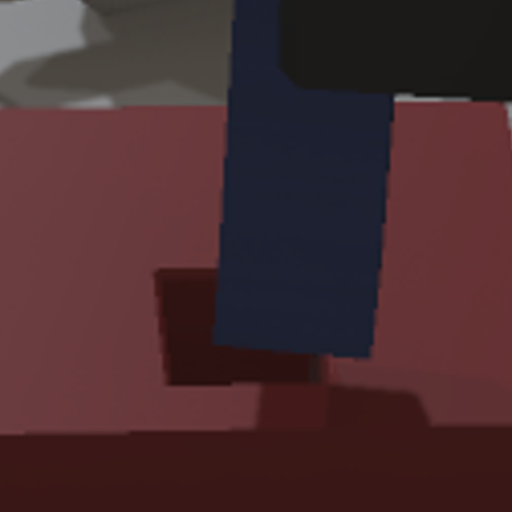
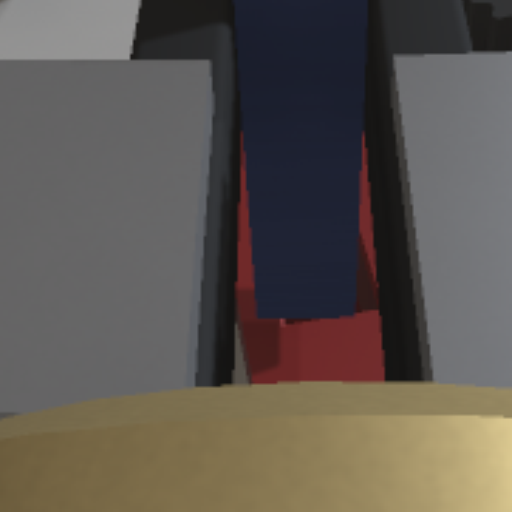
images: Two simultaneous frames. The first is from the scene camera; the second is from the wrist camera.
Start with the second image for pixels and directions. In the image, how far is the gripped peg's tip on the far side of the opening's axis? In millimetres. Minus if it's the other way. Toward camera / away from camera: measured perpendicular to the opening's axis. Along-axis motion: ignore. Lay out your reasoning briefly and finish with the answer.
The second image: lower end at [305, 281], opening at [322, 277]
The first image: lower end at [298, 303], opening at [245, 325]
Let g be the gap along the axis, d the offset away from the second image's camera, and s the offset to the right in the second image
s ≈ -2.8 mm
In the second image it looks -0.6 mm out along the axis: 0.59 g + 0.81 d + 0.01 s = -0.6
In the first image it looks 4.9 mm across the axis (right is positive): -1.0 d + 0.06 s = 4.9
Solving: g = 6.0 mm, d = -5.1 mm
Answer: -5.1
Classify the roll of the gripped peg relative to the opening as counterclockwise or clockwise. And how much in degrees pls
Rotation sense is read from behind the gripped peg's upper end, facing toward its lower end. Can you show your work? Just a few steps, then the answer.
Across its lower end, its midline runs from [260, 282] to [349, 280]
Matched to the opening, that would run from [261, 288] to [348, 274]
So it's rolled about 10° clockwise
Answer: Clockwise, 10°
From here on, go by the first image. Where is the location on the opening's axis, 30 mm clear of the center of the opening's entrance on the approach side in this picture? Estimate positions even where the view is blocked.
[260, 81]
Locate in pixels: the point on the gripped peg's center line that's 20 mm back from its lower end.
[309, 140]
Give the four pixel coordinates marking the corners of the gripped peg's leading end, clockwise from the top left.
[232, 248], [376, 262], [365, 359], [218, 345]
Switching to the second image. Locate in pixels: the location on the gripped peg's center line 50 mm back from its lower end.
[301, 39]
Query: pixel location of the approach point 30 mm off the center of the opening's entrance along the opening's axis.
[322, 153]
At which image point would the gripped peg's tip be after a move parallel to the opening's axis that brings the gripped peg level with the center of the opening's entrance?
[305, 303]
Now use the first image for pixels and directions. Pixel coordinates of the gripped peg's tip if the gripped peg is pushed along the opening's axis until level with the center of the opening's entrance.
[295, 350]
